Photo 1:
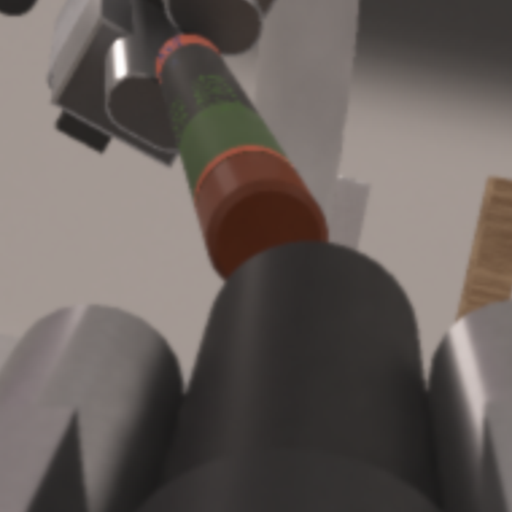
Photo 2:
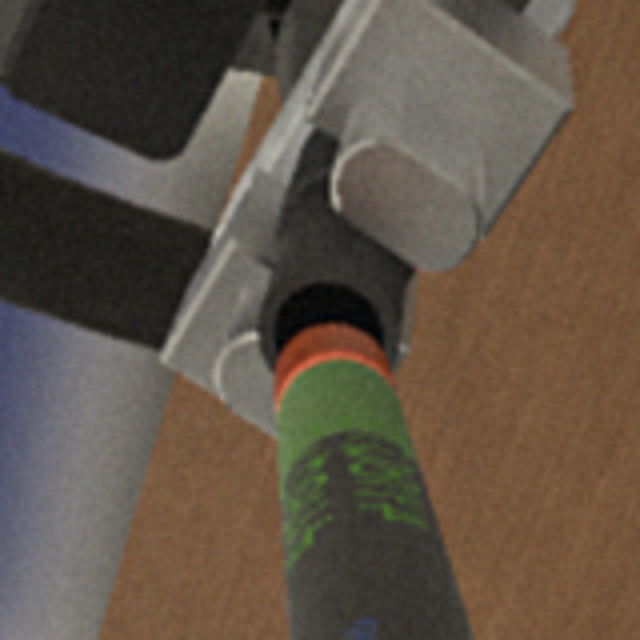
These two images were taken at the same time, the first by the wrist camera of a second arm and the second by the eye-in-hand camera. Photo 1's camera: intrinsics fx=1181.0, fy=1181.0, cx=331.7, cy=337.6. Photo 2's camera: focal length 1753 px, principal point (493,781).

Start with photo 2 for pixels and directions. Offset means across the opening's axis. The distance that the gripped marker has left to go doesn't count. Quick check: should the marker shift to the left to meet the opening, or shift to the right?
It should shift to the left.

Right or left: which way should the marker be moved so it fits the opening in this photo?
left

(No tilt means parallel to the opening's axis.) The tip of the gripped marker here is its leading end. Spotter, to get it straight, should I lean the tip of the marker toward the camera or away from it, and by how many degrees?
Toward the camera, 10°

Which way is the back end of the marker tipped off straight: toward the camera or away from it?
The back end is tipped toward the camera.

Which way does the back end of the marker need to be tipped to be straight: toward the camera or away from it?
The back end needs to be tipped away from the camera.

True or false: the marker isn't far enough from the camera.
True

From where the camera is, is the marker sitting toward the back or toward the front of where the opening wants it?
front

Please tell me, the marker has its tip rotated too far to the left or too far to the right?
Too far to the left.

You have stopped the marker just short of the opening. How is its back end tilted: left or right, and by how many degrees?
Right, 5°

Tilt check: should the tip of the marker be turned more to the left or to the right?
right
